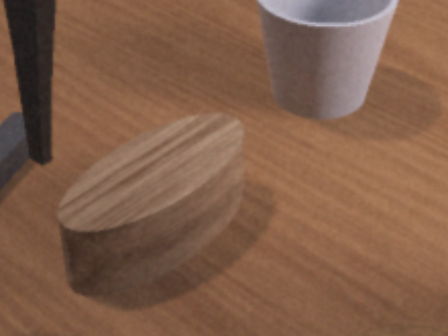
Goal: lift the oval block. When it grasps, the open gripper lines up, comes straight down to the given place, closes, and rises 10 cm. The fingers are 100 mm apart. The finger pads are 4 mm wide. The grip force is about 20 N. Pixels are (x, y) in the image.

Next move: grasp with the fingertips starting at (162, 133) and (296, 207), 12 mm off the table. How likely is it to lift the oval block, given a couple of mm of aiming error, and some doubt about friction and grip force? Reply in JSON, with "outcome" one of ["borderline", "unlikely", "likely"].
{"outcome": "borderline"}
